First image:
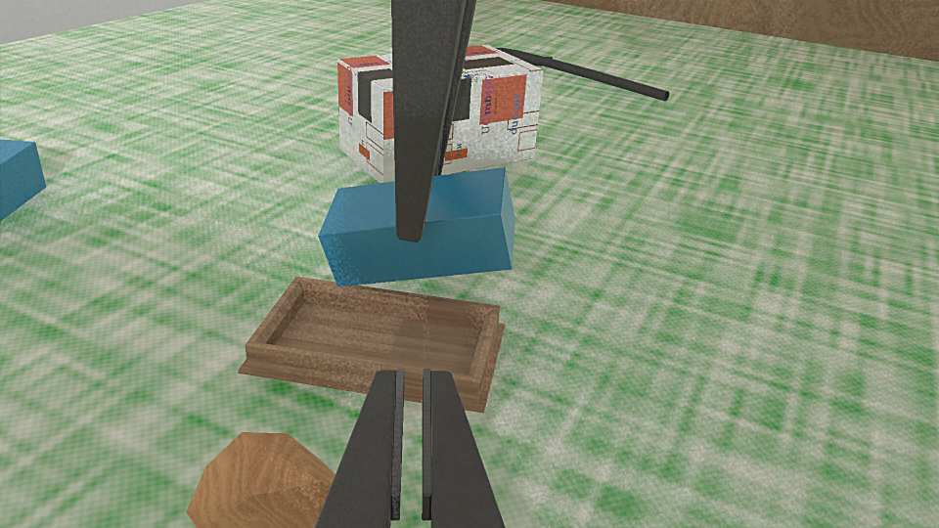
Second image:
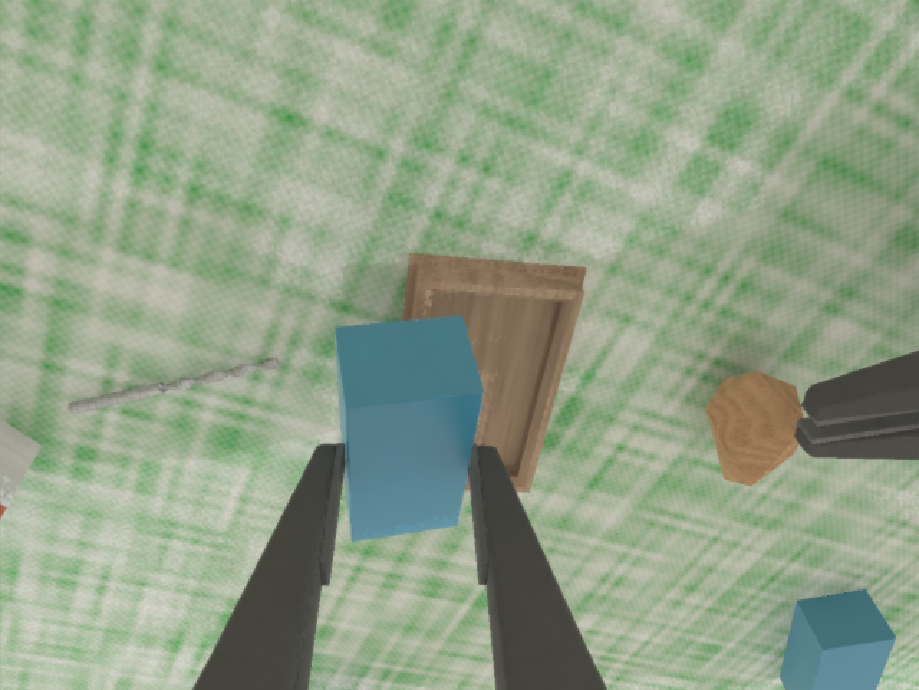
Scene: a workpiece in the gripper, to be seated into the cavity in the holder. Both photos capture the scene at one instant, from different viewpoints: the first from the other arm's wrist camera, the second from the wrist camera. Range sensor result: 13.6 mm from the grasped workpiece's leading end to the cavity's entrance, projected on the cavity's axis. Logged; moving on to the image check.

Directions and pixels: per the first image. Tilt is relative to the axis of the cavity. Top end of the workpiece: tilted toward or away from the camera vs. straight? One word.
toward
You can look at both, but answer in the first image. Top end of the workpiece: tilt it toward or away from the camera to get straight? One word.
away
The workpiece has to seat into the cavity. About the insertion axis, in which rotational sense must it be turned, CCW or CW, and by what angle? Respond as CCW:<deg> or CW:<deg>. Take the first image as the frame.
CW:4
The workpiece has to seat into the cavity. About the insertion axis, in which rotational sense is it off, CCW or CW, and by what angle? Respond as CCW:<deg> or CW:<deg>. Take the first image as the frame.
CCW:4
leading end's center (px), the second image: [396, 400]
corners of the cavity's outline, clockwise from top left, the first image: [303, 284], [485, 310], [468, 370], [264, 339]
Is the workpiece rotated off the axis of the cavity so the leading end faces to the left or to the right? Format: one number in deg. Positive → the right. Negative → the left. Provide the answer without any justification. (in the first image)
15
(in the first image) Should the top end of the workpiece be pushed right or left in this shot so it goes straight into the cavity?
Right.
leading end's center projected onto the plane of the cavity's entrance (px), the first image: [427, 289]
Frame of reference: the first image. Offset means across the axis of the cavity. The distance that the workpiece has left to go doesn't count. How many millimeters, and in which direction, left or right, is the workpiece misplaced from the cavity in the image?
15 mm, right
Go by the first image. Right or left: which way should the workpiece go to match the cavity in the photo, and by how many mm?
Left, 15 mm
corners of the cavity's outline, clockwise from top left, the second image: [434, 296], [564, 305], [518, 482], [409, 478]
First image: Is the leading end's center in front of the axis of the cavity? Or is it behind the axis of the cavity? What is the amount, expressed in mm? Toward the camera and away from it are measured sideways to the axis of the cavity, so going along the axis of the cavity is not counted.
behind, 20 mm
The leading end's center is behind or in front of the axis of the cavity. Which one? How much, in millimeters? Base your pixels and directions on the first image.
behind, 20 mm
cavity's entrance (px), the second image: [480, 399]
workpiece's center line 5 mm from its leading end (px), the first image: [425, 240]
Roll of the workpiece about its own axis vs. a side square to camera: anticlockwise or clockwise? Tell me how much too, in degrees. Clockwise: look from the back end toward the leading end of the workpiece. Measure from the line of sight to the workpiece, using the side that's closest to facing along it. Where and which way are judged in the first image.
clockwise, 17°
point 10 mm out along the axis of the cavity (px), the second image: [485, 425]
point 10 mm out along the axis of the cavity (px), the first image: [379, 296]
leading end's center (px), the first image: [428, 253]
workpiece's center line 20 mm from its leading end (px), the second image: [410, 475]
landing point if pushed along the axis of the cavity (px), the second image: [395, 364]
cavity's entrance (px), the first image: [379, 324]
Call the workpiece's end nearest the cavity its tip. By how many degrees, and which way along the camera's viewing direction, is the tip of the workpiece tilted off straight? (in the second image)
15° toward the camera
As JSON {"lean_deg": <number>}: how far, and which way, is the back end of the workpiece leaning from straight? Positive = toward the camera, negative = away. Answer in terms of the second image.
{"lean_deg": -15}
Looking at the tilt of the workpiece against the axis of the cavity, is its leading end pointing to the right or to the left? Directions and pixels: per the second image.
left
